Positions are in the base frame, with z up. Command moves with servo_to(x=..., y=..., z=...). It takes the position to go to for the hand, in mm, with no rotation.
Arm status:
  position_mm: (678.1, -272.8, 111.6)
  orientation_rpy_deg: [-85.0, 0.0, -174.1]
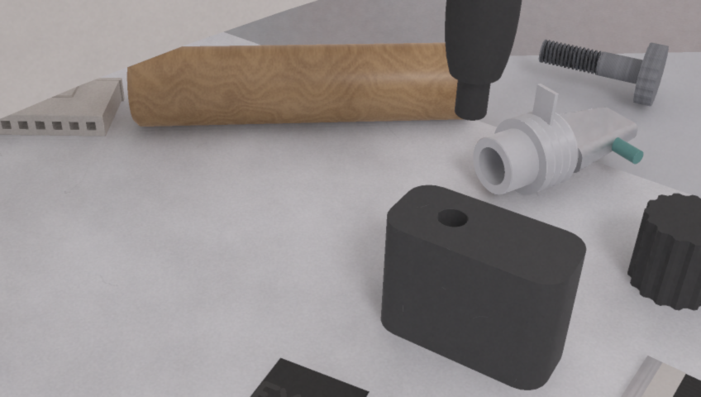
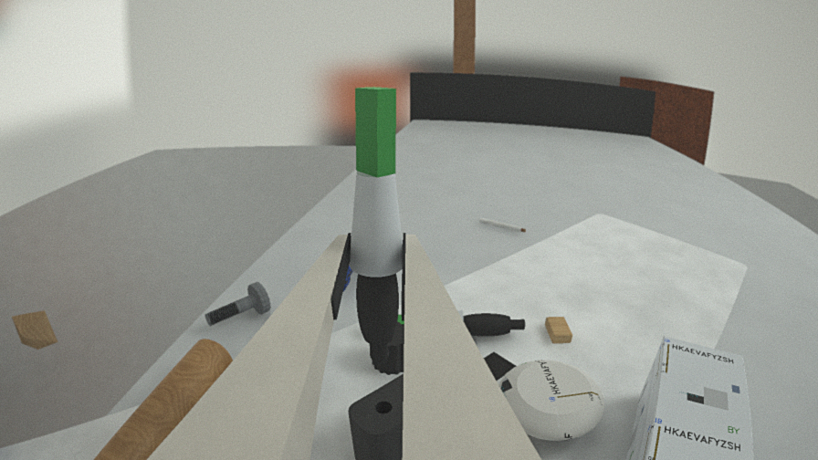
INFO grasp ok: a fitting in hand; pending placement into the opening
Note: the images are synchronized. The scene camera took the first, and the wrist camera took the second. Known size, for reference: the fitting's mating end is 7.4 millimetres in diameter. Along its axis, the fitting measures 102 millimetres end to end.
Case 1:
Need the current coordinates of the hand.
(678.1, -272.8, 111.6)
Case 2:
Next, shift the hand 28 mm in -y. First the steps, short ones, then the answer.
Now at (678.1, -272.8, 111.6)
Move by (0.0, -28.0, 0.0)
x: 678.1 + 0.0 = 678.1
y: -272.8 - 28.0 = -300.8
z: 111.6 + 0.0 = 111.6
So: servo_to(x=678.1, y=-300.8, z=111.6)
